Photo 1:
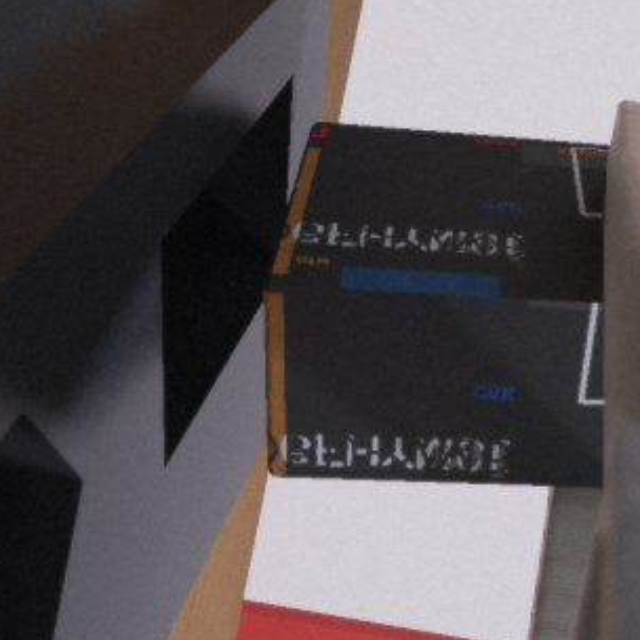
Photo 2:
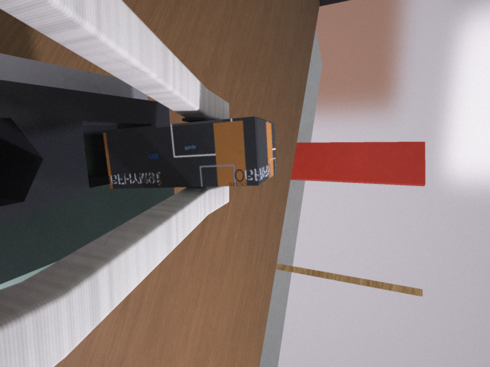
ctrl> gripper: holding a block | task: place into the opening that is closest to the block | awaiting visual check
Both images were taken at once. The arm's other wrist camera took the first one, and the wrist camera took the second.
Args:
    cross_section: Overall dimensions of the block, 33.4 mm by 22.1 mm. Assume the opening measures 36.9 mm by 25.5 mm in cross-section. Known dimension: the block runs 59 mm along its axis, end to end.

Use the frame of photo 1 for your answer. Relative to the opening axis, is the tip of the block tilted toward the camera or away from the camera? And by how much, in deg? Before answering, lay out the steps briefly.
If it were straight, the block would be seen about 77° from end-on
It's seen about 83° from end-on
Its back end leans 83 - 77 = 6° away from the camera, so its tip points toward the camera
Answer: 6° toward
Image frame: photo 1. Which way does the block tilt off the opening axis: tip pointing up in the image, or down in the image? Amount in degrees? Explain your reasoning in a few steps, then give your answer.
Tip at [290, 286]
30 mm back along its center line: [578, 302]
If it were straight, that would be at [575, 340]
The difference has a component of 37.2 px up in the image
At about 9.44 px/mm, that's 37.2 / 9.44 = 3.9 mm
Its back end leans asin(3.9 / 30) = 7° that way, so its tip points down in the image
Answer: 7° down
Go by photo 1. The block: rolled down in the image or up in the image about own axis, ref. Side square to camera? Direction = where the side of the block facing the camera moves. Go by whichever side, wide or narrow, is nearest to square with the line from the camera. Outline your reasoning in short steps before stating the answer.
Across its tip, its midline runs from [289, 197] to [291, 367]
Square to the camera, that would run from [298, 185] to [283, 388]
So it's rolled about 33° down in the image
Answer: down
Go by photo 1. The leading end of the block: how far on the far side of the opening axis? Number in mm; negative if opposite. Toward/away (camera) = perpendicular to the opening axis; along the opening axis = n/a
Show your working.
Photo 1: tip at [290, 286], opening at [233, 256]
Photo 2: tip at [133, 157], opening at [123, 152]
Let g be the gap along the axis, d the offset away from photo 1's camera, and s the offset downward in photo 1
s ≈ 1.9 mm
In photo 1 it looks 6.1 mm out along the axis: 0.96 g + 0.26 d = 6.1
In photo 2 it looks 2.1 mm across the axis (down is positive): 0.51 d + 0.86 s = 2.1
Solving: g = 6.1 mm, d = 0.9 mm
Answer: 0.9
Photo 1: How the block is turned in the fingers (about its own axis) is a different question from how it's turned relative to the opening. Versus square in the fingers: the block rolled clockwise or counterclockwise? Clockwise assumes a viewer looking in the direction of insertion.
counterclockwise
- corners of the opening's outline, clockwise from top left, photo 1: [293, 74], [284, 266], [164, 469], [160, 241]
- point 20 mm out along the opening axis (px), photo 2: [159, 152]
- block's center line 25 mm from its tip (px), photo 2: [185, 154]
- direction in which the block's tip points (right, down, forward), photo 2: [-0.96, 0.02, 0.28]
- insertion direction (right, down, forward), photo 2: [-0.91, -0.05, 0.42]
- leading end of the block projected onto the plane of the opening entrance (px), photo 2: [123, 157]
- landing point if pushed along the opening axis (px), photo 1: [232, 275]
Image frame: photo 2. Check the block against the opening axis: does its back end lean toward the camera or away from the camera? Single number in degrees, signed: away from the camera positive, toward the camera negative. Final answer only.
9
